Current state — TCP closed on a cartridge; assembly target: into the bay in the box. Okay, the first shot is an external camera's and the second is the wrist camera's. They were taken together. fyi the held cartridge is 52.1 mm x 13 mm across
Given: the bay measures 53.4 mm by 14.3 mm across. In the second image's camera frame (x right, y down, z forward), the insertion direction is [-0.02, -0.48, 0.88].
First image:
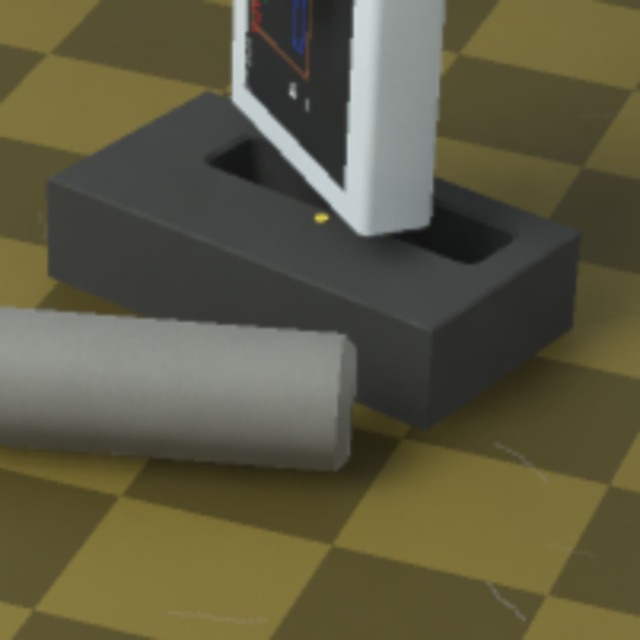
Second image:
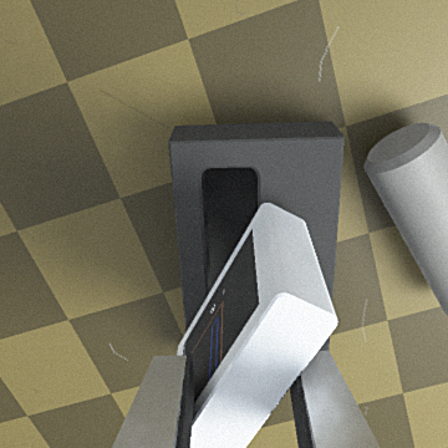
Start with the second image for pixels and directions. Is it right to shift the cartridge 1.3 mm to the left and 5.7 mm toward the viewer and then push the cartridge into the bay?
Not yet. Roll the cartridge 29.7° anticlockwise, as seen from its back end. Then make that move, and push it straight in.
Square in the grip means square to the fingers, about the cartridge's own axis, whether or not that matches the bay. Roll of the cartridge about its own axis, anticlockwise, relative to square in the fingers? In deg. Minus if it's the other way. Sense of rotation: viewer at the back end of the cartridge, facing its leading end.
-29.7
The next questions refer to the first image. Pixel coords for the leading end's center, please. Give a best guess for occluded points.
[328, 161]
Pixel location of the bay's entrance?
[360, 196]
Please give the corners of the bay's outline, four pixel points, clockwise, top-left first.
[202, 160], [254, 131], [520, 232], [471, 264]
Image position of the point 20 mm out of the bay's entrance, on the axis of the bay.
[366, 83]
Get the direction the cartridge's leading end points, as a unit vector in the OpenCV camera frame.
[-0.09, 0.78, 0.62]
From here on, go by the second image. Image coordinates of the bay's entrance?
[232, 263]
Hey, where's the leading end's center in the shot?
[237, 289]
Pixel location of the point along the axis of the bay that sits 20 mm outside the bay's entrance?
[232, 301]
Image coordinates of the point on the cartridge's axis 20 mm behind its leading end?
[238, 331]
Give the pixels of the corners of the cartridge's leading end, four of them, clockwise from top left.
[264, 201], [305, 222], [215, 363], [178, 348]
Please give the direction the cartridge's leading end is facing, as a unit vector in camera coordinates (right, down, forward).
[-0.02, -0.48, 0.88]
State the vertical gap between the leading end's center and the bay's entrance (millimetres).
4.9
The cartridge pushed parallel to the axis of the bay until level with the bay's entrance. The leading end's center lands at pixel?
[237, 280]
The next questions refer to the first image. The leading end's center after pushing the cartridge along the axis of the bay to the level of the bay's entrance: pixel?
[327, 188]
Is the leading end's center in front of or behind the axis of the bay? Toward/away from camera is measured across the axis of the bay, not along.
Behind
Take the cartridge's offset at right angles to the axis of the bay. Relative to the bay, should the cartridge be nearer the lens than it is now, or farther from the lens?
Nearer
